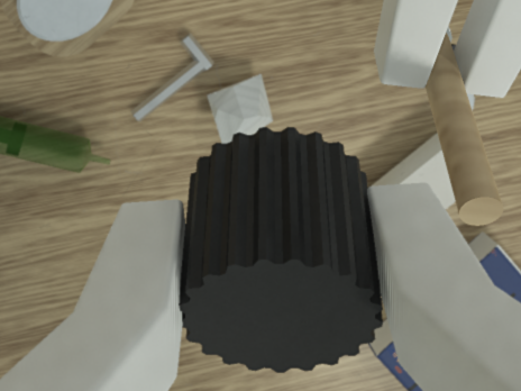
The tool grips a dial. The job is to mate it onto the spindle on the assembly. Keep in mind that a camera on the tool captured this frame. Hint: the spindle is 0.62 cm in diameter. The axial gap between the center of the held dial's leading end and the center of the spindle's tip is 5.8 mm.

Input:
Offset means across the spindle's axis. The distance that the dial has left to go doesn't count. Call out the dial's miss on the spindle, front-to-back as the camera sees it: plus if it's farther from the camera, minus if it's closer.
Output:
-17.8 mm
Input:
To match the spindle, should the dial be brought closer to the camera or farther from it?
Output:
Farther
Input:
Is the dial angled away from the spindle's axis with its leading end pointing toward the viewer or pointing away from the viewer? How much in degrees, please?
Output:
1° toward
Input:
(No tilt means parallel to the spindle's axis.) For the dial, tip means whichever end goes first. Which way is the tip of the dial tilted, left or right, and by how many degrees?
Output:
Right, 2 degrees
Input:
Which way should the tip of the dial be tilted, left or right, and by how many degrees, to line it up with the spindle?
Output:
Left, 2 degrees
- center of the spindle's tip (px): x=481, y=211
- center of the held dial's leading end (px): x=278, y=188
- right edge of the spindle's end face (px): x=503, y=208
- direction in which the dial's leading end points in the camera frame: [0.03, -0.62, 0.78]
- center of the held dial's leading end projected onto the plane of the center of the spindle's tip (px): x=276, y=154
